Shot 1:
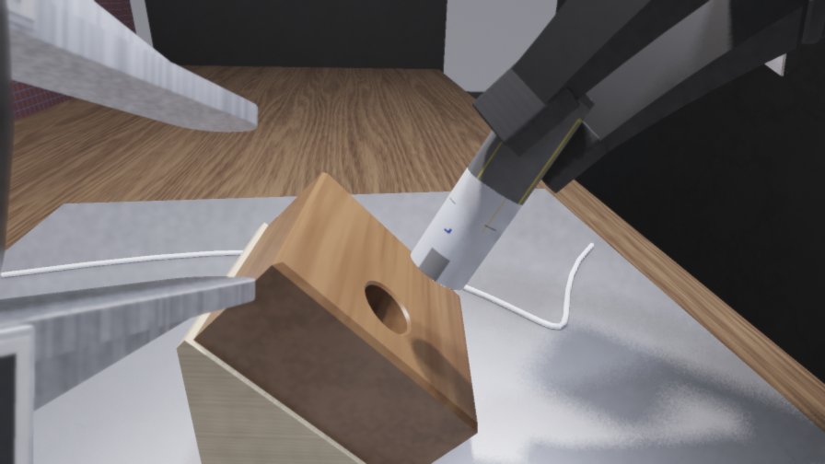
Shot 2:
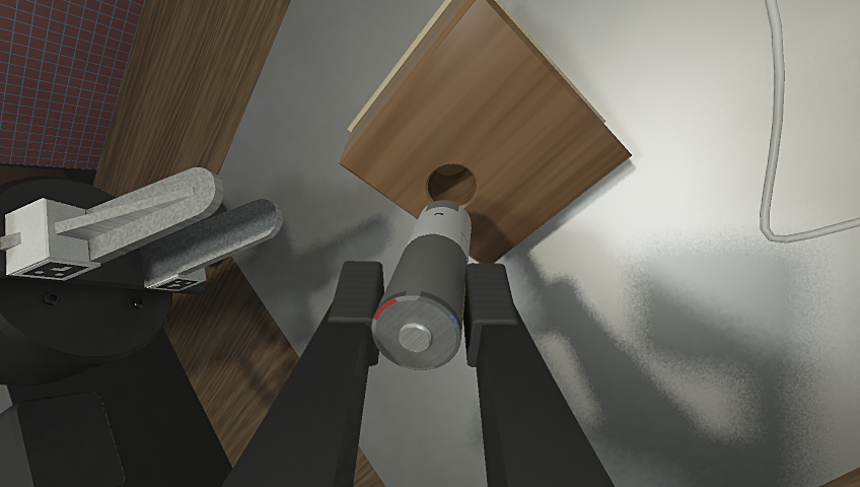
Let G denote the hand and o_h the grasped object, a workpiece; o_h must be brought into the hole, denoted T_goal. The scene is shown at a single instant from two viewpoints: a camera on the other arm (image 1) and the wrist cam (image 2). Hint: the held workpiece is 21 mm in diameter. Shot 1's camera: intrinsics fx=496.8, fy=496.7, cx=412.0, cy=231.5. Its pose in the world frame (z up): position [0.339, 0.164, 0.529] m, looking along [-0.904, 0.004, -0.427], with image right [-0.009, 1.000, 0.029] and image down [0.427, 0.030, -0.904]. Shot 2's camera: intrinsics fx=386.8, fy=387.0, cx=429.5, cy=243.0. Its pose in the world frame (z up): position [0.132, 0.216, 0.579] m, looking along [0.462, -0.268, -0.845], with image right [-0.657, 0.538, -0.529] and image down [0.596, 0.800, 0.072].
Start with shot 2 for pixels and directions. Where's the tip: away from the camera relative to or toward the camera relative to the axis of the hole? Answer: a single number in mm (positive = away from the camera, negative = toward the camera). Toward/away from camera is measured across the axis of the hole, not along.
2
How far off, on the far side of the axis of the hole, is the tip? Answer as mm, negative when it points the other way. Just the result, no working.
2
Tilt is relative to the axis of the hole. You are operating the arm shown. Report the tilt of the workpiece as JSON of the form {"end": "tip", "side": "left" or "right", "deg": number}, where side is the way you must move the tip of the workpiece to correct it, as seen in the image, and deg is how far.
{"end": "tip", "side": "left", "deg": 6}
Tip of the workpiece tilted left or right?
Right
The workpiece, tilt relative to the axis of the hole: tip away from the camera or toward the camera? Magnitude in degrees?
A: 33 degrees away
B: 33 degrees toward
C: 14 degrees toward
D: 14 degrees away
D
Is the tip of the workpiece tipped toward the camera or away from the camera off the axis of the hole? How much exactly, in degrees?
14 degrees away
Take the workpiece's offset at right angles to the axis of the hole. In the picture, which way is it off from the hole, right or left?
left
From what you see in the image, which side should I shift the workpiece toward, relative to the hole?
The right
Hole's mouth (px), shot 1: (388, 307)
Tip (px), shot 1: (436, 270)
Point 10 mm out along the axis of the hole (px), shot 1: (408, 290)
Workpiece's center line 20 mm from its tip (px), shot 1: (470, 222)
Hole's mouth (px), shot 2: (452, 188)
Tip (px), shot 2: (444, 225)
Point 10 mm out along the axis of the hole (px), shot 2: (453, 200)
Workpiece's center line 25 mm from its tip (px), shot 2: (437, 252)
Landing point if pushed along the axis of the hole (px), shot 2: (442, 193)
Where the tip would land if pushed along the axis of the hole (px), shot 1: (385, 312)
